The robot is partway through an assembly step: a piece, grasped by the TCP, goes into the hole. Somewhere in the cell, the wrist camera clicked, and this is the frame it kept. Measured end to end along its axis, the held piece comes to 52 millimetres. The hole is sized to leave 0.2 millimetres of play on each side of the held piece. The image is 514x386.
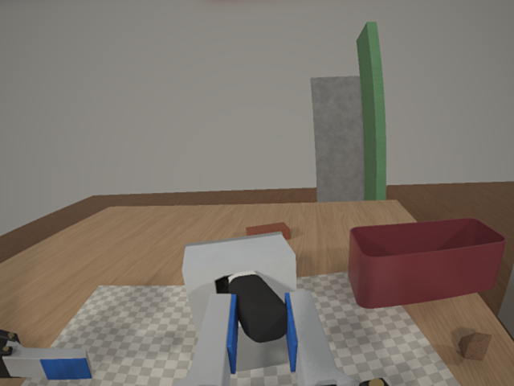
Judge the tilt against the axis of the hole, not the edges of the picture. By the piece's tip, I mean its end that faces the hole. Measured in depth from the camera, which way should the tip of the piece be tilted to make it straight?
Toward the camera
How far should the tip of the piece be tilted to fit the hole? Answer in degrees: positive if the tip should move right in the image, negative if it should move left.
+7°
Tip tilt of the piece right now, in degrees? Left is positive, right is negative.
+7°
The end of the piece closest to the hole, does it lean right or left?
It leans left.
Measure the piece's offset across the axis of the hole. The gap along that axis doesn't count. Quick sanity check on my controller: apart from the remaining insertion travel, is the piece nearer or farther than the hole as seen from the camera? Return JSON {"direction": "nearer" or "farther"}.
{"direction": "nearer"}
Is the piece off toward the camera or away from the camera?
toward the camera
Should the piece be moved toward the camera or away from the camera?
away from the camera
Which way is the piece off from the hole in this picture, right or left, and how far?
Right, 7.8 mm
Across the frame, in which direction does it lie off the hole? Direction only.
right
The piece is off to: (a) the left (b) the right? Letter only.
b
